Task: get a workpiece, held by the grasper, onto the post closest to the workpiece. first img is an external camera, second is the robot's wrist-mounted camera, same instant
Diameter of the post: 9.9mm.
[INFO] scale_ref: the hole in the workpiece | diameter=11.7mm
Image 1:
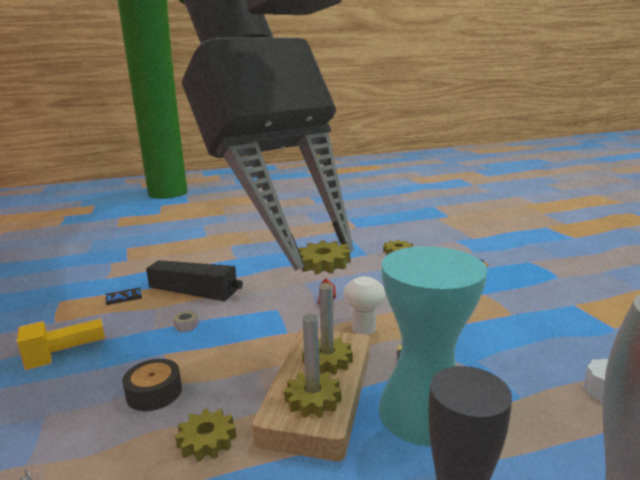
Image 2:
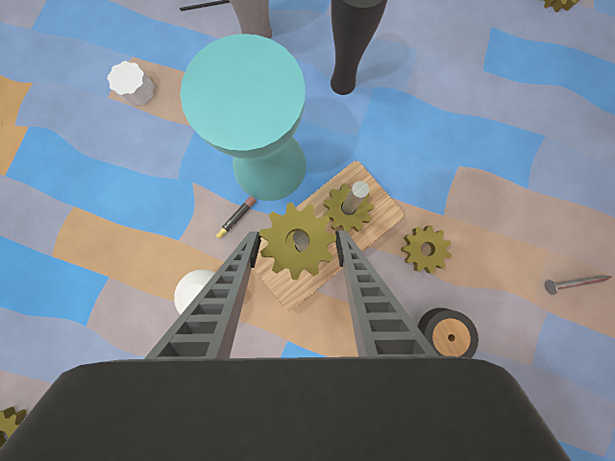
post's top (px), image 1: [325, 286]
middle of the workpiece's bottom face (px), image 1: [323, 262]
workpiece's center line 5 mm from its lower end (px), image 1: [323, 255]
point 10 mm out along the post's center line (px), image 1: [325, 273]
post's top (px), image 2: [301, 237]
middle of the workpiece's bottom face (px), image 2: [297, 242]
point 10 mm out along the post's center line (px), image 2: [301, 235]
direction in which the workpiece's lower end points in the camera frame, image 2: [-0.05, 0.13, 0.99]
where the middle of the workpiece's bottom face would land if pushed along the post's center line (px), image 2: [298, 244]
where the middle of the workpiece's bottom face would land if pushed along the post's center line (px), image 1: [324, 283]
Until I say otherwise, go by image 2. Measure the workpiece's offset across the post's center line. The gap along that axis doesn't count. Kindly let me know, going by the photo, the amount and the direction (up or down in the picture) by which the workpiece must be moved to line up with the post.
Up, 4.2 mm
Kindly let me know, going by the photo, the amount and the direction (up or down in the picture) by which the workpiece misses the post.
Down, 4.2 mm
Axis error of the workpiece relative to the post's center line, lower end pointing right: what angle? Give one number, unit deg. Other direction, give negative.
-3
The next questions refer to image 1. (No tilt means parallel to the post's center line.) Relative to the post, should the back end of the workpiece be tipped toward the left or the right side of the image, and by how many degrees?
Toward the right side, 2 degrees
